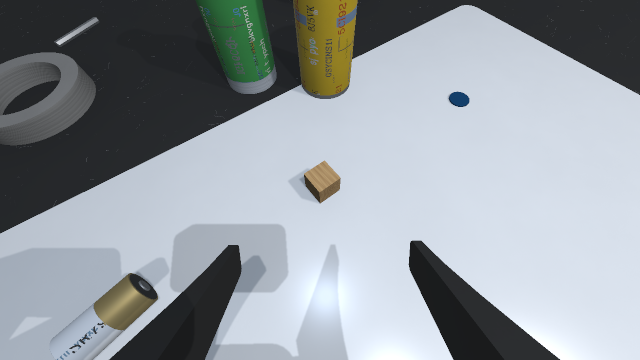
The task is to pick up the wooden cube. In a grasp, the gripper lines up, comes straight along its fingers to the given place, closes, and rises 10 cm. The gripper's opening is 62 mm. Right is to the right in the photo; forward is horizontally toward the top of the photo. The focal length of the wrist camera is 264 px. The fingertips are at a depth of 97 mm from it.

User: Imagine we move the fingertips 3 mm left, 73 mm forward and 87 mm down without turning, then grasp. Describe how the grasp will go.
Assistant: It slips out as the fingers close.

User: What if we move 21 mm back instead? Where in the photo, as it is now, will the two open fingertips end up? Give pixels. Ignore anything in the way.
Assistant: [231, 322] and [420, 318]

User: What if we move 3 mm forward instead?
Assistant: [241, 248] and [408, 244]

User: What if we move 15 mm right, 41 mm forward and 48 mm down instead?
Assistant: [297, 206] and [400, 203]

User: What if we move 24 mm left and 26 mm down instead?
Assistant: [203, 271] and [339, 267]

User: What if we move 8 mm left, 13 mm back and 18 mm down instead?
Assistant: [228, 299] and [382, 296]

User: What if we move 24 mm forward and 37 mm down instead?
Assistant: [266, 227] and [382, 224]
